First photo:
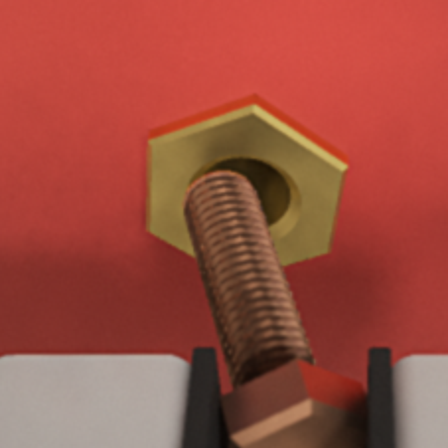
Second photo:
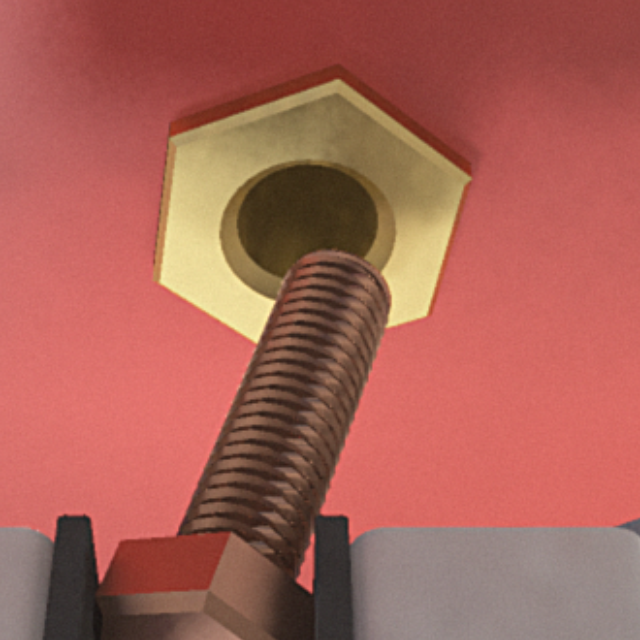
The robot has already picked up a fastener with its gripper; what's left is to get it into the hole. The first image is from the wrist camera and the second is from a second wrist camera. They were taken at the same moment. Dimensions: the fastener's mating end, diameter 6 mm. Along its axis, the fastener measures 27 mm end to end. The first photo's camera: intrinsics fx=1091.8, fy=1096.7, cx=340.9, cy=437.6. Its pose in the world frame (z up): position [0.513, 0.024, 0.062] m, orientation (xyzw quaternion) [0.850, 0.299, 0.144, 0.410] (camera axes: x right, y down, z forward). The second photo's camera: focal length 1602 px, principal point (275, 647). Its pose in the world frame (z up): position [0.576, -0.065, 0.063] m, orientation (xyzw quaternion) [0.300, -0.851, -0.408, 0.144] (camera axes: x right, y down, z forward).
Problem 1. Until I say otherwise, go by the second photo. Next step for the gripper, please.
Tilt the fastener's rear end 15° right, pivoting on its tip. Move the fastener 1.6 mm left and 2.1 mm to the near side. Then guide it straight in.
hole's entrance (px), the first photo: (243, 202)
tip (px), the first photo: (219, 200)
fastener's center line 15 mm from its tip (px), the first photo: (261, 335)
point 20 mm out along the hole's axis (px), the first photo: (227, 390)
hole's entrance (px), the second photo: (307, 235)
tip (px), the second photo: (339, 292)
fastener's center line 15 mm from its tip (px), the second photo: (262, 489)
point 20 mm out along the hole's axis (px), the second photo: (313, 510)
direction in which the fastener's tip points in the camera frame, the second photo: [0.26, -0.75, 0.60]
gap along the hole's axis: 2.2 mm
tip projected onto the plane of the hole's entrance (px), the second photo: (338, 266)
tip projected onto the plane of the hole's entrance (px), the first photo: (220, 182)

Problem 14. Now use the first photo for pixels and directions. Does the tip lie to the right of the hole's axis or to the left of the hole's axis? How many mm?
2.0 mm left

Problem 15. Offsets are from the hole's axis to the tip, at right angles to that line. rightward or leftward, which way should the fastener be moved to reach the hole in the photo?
rightward
